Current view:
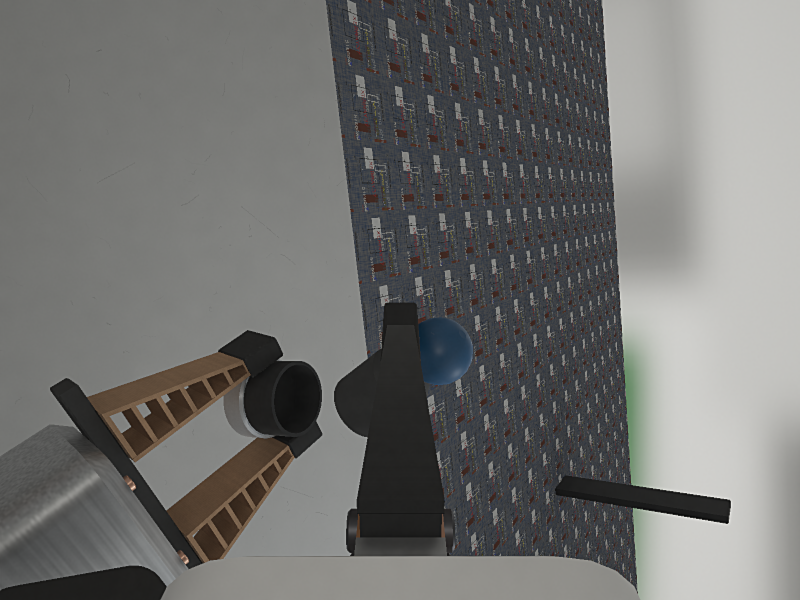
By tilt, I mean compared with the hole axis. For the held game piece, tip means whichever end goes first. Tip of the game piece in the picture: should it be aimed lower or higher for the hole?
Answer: higher
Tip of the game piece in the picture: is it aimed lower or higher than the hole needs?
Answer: lower
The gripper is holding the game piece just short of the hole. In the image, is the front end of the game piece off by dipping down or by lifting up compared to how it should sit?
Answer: down
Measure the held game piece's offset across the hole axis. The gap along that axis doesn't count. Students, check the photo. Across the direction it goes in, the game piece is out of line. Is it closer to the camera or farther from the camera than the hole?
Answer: Farther
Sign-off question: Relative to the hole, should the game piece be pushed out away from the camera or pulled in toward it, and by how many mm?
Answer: In toward the camera, 4.3 mm
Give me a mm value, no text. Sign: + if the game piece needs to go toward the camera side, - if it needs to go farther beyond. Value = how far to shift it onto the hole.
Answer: 4.3
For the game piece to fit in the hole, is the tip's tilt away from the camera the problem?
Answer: Yes
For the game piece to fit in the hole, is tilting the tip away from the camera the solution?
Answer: No
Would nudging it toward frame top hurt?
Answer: No
